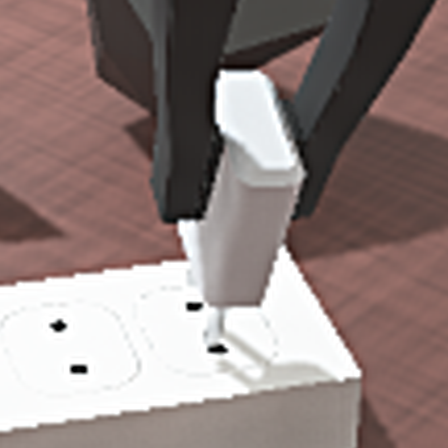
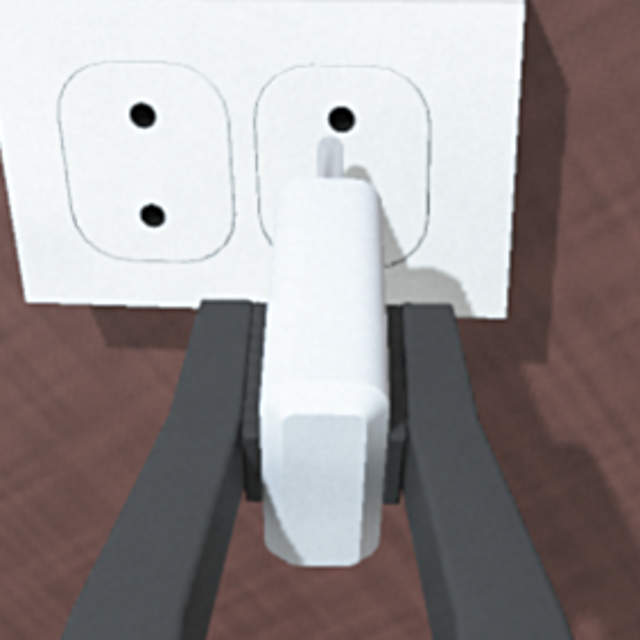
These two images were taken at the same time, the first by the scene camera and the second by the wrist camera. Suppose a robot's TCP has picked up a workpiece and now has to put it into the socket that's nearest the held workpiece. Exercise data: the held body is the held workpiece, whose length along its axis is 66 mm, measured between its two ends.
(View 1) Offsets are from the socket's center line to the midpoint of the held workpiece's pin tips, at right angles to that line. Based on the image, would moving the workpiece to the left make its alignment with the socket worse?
Yes

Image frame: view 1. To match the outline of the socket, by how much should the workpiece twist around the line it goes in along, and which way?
Anticlockwise, 3°.

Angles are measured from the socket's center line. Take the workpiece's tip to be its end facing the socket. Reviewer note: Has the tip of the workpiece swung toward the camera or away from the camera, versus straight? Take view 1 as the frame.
The tip has swung 12° away from the camera.

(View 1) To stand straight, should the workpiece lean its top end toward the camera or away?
away

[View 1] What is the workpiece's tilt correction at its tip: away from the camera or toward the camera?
The tip needs 12° toward the camera.

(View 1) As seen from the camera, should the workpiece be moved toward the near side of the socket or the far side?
far

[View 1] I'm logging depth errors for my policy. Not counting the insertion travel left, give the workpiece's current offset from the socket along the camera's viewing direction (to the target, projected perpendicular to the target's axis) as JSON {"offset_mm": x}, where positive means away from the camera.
{"offset_mm": -2}

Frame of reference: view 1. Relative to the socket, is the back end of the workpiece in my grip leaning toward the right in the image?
Yes

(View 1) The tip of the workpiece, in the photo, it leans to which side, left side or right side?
left

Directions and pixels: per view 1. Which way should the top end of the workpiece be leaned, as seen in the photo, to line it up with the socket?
Left
